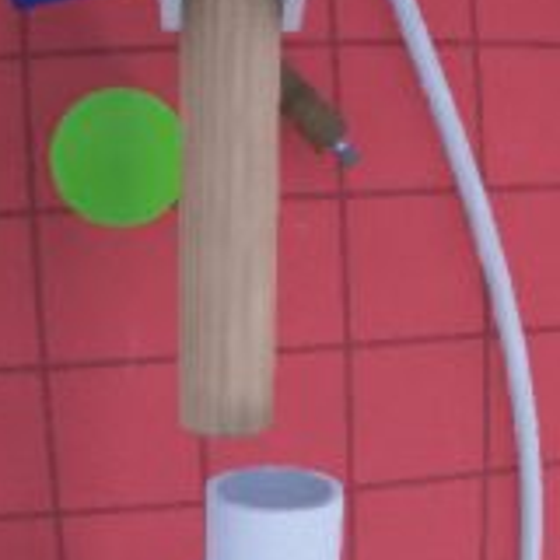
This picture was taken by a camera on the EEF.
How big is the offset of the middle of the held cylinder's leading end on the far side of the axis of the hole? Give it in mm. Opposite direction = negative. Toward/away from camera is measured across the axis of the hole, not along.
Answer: +13.2
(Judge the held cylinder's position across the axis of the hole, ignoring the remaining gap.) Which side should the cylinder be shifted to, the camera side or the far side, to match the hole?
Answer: The camera side, 13.2 mm.
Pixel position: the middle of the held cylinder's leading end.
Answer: x=225, y=427
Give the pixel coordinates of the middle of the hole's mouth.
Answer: x=275, y=488
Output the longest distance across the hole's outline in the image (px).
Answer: 116
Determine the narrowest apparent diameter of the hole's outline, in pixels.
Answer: 40
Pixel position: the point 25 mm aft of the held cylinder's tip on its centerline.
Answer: x=227, y=285
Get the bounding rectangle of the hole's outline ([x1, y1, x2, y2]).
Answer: [217, 469, 333, 508]
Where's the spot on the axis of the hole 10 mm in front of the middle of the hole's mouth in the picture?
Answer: x=276, y=429
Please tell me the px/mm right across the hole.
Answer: 6.1
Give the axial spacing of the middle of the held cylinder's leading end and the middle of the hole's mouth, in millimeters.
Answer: 6.2
